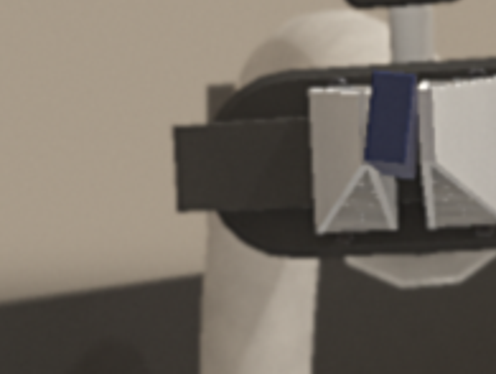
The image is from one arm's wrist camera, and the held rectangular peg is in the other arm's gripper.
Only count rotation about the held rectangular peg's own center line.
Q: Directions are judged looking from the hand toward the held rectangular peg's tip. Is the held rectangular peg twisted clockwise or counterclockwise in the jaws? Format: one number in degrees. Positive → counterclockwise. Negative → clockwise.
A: 9

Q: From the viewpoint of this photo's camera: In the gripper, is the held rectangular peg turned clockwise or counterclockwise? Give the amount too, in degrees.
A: 9 deg clockwise
